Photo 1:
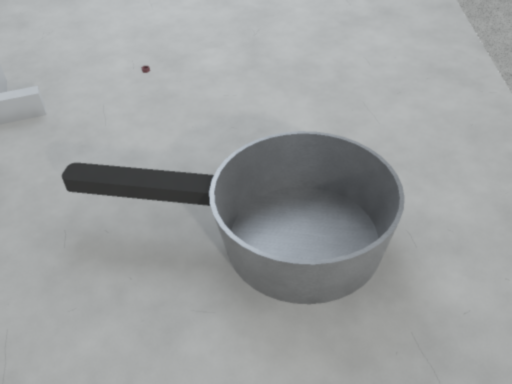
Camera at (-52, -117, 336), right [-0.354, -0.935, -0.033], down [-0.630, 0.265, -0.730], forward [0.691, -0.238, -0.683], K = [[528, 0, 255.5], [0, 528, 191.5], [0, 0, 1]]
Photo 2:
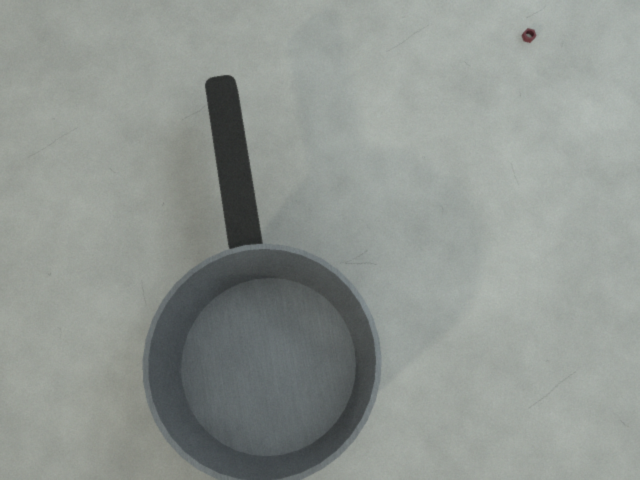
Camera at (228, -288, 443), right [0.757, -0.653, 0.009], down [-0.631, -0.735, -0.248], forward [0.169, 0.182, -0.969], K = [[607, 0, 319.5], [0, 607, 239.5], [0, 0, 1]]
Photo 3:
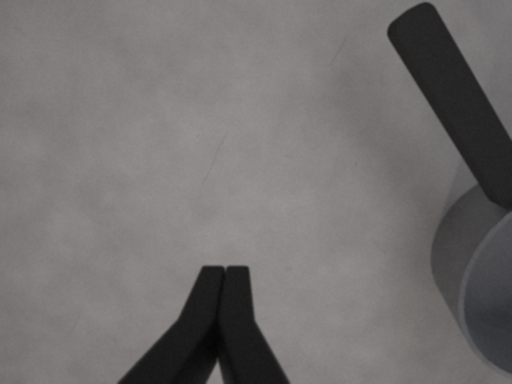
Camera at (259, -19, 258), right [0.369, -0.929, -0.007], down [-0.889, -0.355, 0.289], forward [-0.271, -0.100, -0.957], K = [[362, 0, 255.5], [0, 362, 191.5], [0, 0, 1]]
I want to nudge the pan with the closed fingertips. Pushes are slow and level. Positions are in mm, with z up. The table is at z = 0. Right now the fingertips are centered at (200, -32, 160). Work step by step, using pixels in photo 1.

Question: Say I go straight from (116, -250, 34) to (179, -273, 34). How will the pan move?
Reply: Center of mass: (294, 220)
Path: (367, 311) to (352, 236)
Looking along the push, its line passes 42 mm right of the center of mass.
Pushing on the right turns it counterclockwise.
Answer: It slides, and turns counterclockwise by about 20° (seen from above).
